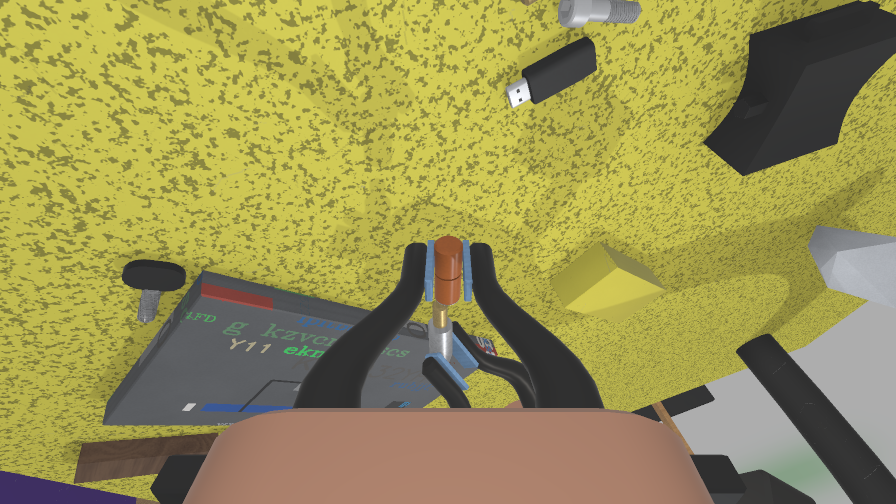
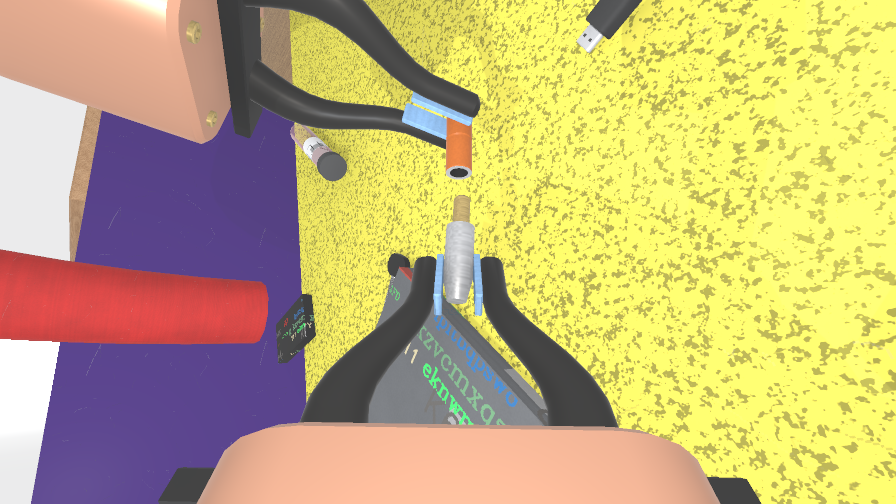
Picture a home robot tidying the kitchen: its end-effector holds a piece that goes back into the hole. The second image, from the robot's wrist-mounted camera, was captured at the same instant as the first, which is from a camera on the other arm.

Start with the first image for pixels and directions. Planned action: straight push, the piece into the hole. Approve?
No. Swing the piece's tail end 3 deg further from the camera, pivoting on its tip. Move the piece 2.6 mm to the right and 2.4 mm nearer to the camera. Then push it straight in.
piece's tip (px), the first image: (439, 304)
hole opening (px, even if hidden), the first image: (447, 295)
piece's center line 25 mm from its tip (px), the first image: (440, 347)
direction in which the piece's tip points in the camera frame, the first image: [0.00, -0.77, -0.64]
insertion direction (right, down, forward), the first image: [0.02, -0.73, -0.68]
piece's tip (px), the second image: (462, 197)
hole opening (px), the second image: (458, 172)
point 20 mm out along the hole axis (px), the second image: (458, 228)
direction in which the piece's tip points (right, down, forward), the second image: [0.06, -0.93, 0.37]
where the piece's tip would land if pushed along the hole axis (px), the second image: (462, 177)
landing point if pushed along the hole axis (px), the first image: (439, 290)
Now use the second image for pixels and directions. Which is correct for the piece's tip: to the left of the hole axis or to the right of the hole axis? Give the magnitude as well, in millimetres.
right, 1.1 mm
